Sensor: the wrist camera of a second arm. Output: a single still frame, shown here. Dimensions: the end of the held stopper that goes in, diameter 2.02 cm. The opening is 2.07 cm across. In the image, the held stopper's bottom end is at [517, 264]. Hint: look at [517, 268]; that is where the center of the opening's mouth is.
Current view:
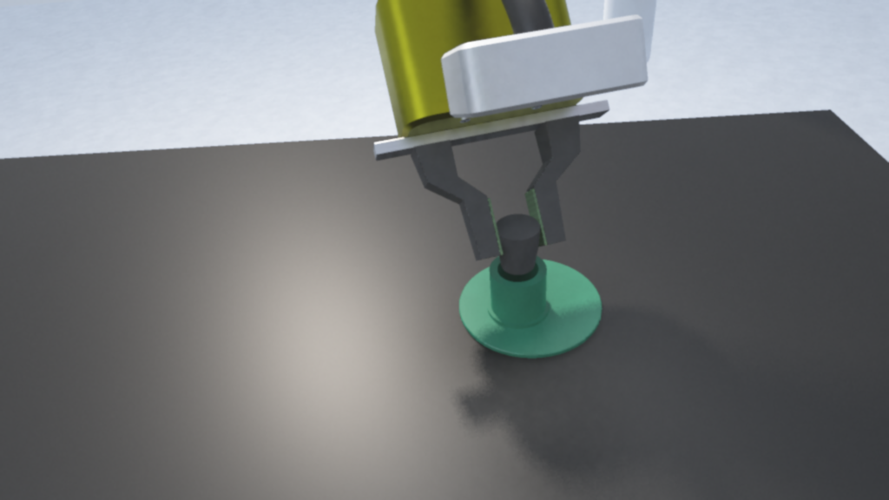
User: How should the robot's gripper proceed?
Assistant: It's lined up and straight, so guide it straight in.
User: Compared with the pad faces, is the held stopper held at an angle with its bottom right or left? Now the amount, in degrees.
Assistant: 0°
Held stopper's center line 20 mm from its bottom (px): [517, 231]
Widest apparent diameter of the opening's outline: 41 px
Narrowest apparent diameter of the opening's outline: 26 px
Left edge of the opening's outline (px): [497, 268]
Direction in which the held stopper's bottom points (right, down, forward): [0.08, 0.79, 0.61]
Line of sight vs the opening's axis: 50°
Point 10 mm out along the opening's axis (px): [517, 253]
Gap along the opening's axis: 3.0 mm
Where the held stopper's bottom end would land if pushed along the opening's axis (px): [517, 268]
